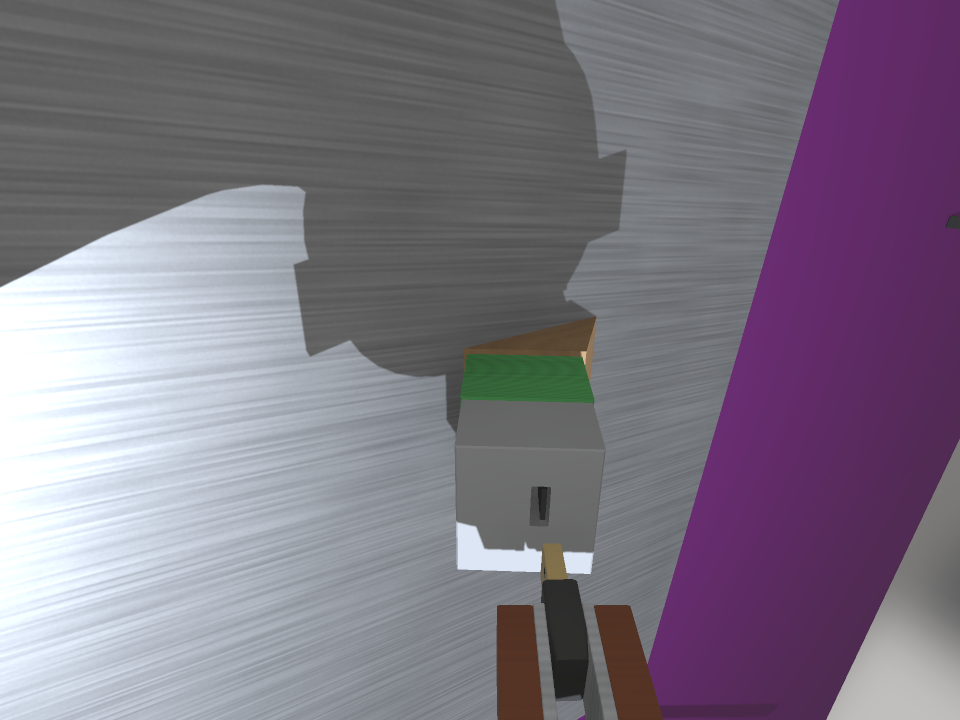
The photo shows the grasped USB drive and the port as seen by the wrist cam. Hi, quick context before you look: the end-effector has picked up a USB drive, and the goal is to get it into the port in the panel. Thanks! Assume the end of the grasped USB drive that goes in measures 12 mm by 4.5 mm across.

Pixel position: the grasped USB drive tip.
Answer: (550, 560)

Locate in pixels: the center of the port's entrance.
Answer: (540, 506)

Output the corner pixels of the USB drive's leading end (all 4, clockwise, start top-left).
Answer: (542, 542), (561, 542), (558, 576), (540, 576)

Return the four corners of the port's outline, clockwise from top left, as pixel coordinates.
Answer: (531, 486), (551, 486), (548, 526), (529, 525)

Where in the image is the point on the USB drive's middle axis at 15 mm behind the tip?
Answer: (559, 614)

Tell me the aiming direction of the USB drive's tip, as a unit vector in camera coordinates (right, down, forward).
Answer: [-0.03, -0.50, 0.87]

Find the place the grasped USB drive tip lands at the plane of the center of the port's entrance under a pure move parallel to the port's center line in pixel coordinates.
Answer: (548, 540)

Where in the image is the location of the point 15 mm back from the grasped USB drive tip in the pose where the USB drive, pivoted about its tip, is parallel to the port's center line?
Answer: (554, 610)

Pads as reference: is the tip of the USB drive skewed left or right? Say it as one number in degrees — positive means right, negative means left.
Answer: -2

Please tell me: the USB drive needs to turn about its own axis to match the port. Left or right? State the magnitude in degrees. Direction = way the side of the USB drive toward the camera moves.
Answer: 0 deg

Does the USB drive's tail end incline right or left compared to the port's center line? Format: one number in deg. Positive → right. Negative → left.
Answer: +3

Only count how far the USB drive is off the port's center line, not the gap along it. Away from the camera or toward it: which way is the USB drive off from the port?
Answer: away

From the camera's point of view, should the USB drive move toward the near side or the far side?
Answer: Toward the near side.

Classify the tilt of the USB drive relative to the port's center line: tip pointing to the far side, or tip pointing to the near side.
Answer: near side
